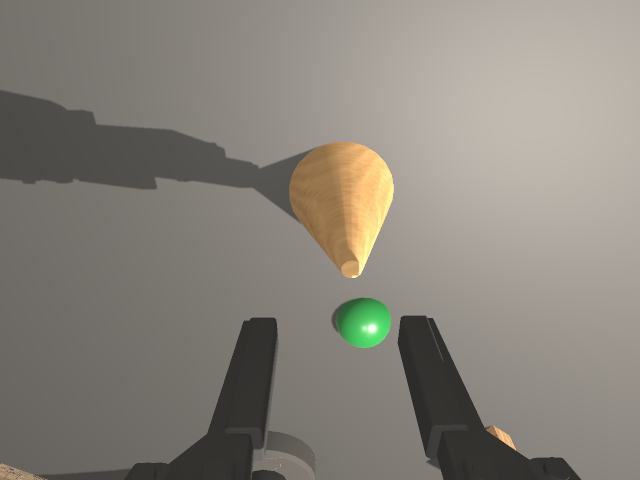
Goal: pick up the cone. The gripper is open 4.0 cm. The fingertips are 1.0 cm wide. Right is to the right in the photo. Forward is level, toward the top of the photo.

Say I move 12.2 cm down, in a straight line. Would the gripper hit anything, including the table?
Yes
